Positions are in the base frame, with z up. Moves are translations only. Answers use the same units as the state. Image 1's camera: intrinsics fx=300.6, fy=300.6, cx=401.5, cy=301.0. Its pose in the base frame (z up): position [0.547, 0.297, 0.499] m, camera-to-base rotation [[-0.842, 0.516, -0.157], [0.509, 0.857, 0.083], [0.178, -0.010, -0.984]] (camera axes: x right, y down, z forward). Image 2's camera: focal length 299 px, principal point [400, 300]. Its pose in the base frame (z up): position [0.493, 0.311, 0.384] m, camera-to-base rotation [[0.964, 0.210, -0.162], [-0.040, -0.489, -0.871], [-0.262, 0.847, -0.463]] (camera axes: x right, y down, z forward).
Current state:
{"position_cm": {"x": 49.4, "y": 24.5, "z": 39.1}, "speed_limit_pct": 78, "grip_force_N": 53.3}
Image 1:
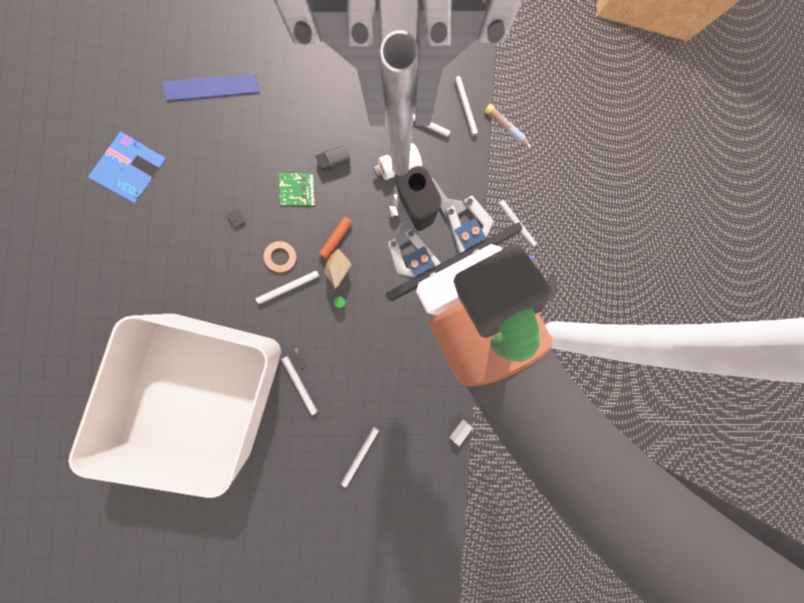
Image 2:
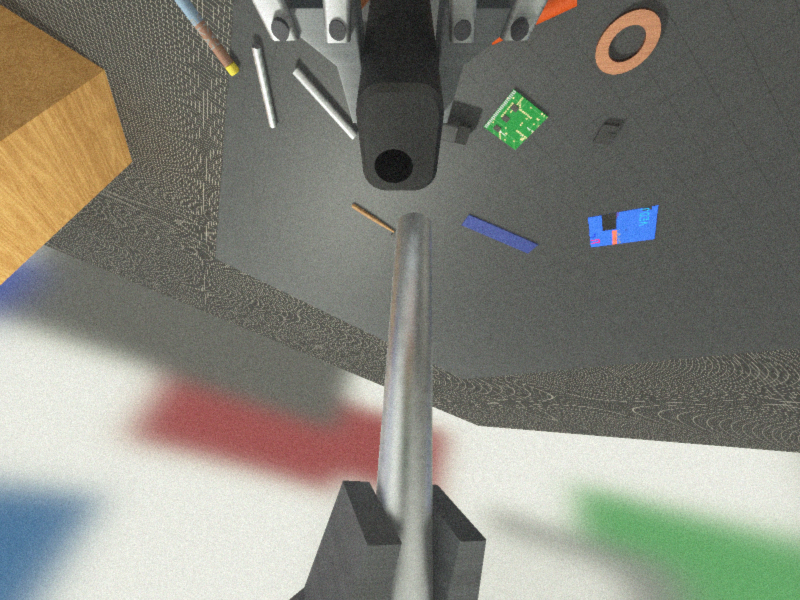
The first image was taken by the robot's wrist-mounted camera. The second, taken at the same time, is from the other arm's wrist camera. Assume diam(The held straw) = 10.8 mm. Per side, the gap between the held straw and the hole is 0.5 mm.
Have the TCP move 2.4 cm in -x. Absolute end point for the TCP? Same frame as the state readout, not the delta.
{"x": 47.0, "y": 24.5, "z": 39.1}
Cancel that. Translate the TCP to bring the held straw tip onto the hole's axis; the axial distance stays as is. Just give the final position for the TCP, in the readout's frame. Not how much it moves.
{"x": 48.8, "y": 25.5, "z": 39.3}
